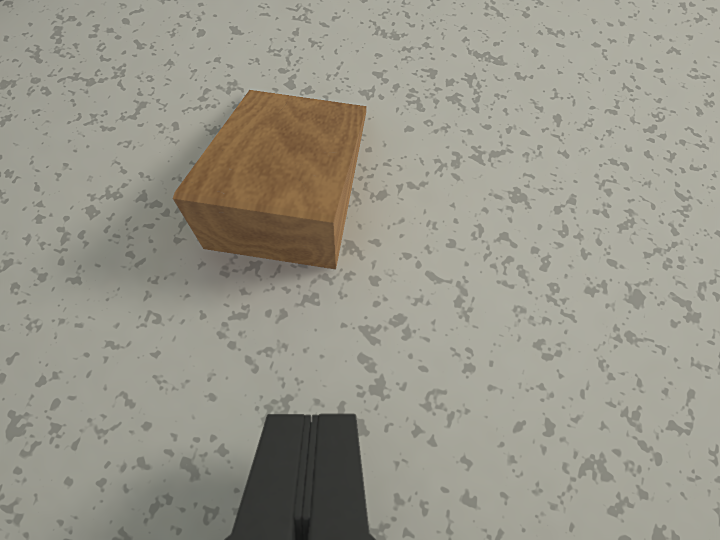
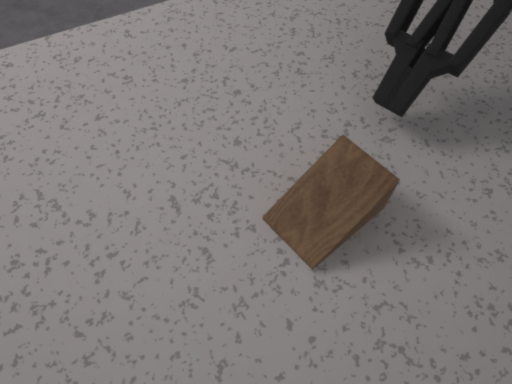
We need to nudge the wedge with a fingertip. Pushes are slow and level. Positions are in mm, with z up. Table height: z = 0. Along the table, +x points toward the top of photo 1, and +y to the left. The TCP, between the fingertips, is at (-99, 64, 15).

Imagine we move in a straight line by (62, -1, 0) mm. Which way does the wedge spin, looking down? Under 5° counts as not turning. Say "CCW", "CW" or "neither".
CCW

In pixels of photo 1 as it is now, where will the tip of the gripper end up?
(325, 211)

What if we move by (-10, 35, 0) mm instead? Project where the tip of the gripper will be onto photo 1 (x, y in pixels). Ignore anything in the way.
(153, 490)
